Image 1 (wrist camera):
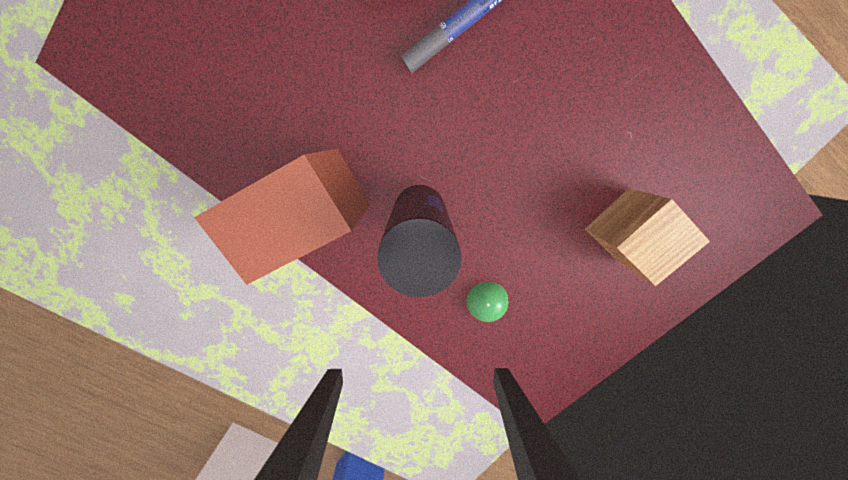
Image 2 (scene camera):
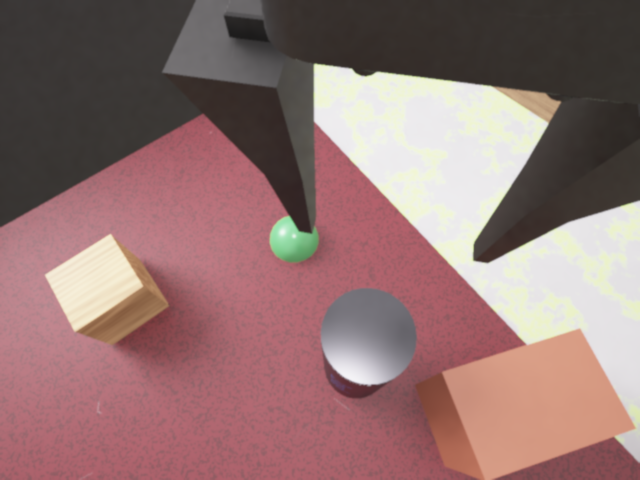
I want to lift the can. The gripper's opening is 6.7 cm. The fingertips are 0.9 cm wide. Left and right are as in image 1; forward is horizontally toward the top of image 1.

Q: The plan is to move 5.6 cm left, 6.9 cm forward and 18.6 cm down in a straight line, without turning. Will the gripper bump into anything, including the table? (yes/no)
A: yes
